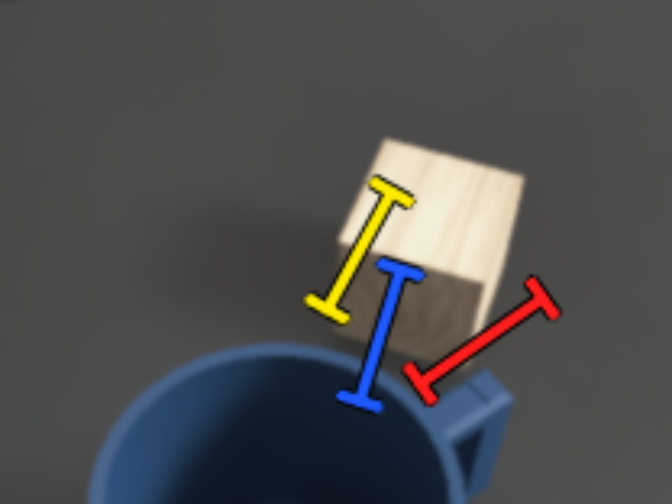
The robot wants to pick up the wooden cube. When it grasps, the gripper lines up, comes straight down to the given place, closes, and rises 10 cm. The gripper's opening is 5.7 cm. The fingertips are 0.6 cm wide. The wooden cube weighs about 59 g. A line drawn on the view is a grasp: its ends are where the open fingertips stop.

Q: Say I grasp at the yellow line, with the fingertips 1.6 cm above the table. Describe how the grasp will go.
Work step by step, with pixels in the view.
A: Open fingertips: (327, 309) and (391, 192)
Way in: clear.
The fingers overlap it by 3.1 cm from their tips.
Width at the pads: 4.5 cm
Once gripped, the pads press on it head-on.
Weight: about 59 g
Center of mass: (426, 256), 2.3 cm horizontally from the middle of where it's gripped
The pads can hold that.
Answer: It's held firmly, and lifts cleanly.
